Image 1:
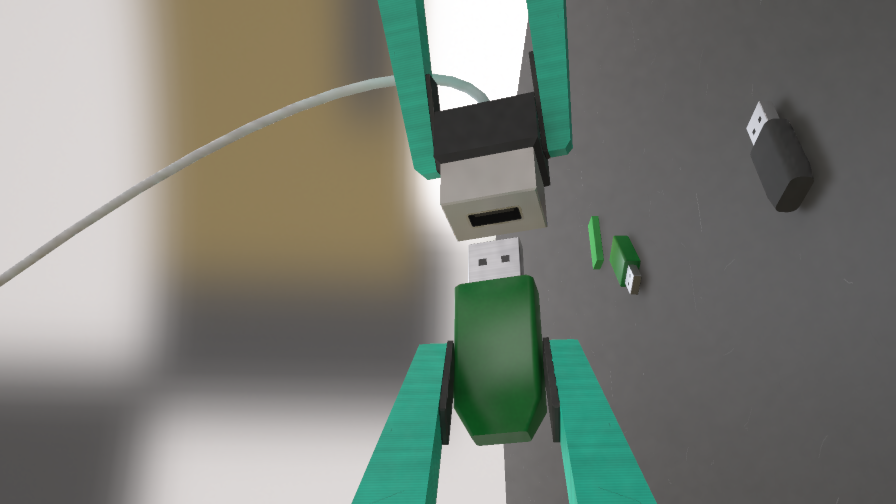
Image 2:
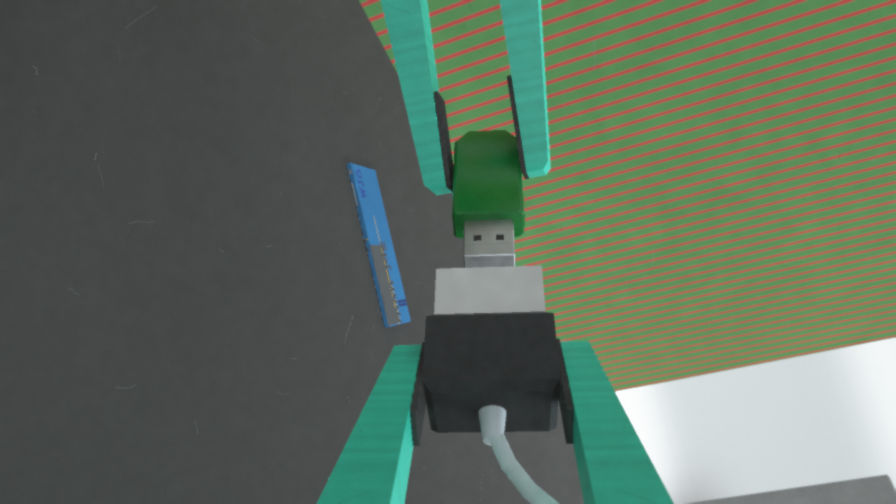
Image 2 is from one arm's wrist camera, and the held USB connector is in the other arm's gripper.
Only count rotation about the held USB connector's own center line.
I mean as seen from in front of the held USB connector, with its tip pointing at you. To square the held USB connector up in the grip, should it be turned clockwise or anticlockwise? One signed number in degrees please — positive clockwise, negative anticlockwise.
-11
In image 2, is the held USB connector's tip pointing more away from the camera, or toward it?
Toward
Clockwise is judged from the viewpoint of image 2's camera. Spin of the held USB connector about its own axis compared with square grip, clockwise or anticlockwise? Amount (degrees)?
Clockwise, 11°
